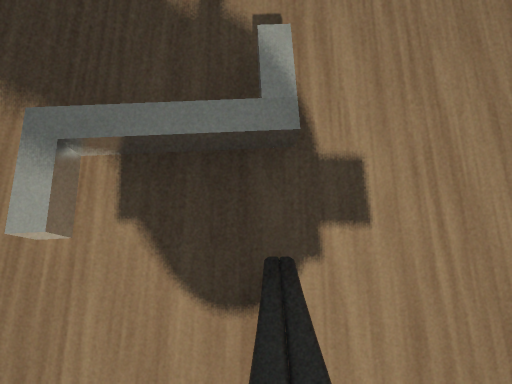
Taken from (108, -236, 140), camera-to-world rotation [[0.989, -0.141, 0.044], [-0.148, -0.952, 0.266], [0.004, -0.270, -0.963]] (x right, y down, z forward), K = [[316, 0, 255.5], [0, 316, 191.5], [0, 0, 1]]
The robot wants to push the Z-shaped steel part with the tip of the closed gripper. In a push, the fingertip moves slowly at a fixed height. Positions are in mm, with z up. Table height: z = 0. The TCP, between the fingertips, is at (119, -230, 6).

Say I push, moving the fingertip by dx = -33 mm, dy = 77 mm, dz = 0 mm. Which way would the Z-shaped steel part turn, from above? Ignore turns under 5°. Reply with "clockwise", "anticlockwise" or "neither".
anticlockwise

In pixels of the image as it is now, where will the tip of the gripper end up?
(183, 107)

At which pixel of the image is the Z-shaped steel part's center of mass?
(167, 128)

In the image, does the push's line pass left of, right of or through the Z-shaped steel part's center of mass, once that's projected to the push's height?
Right of it

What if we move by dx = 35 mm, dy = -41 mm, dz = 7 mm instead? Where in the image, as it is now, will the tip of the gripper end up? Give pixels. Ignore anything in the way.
(392, 356)
